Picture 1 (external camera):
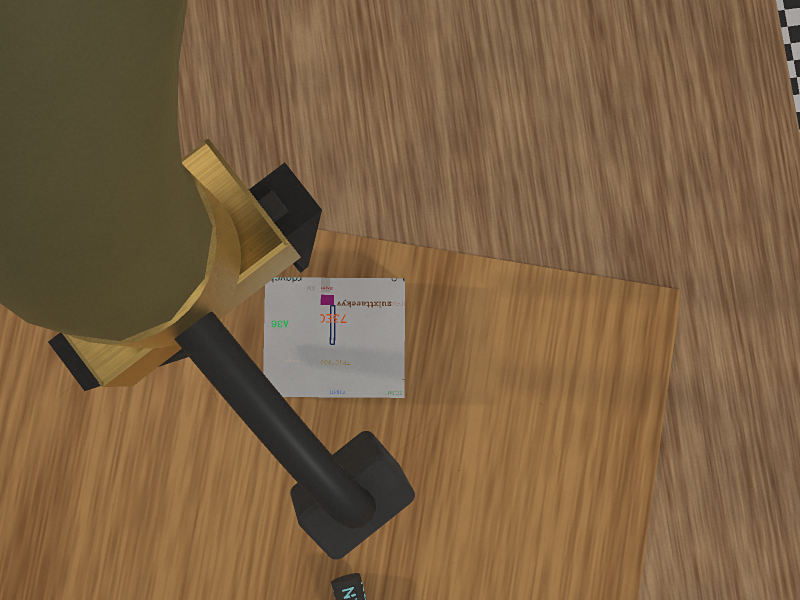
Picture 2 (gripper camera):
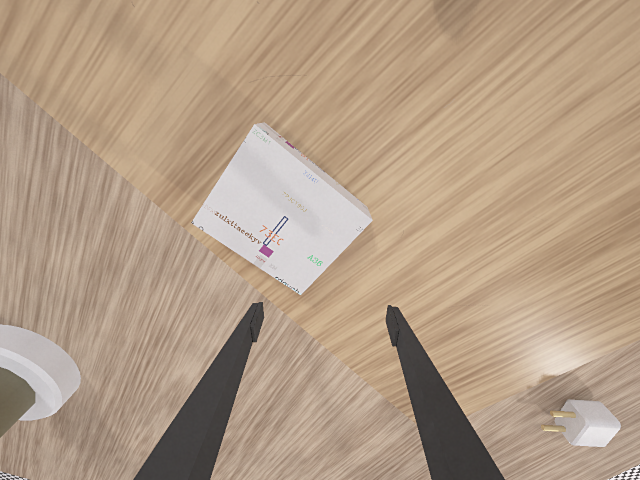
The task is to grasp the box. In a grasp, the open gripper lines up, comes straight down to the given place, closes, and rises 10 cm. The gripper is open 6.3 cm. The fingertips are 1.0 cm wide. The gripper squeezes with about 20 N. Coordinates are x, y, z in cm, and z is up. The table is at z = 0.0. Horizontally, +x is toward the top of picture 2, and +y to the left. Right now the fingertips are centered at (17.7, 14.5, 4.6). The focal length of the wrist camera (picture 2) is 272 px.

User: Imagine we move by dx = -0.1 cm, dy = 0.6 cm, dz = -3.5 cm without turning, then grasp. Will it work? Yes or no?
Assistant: No
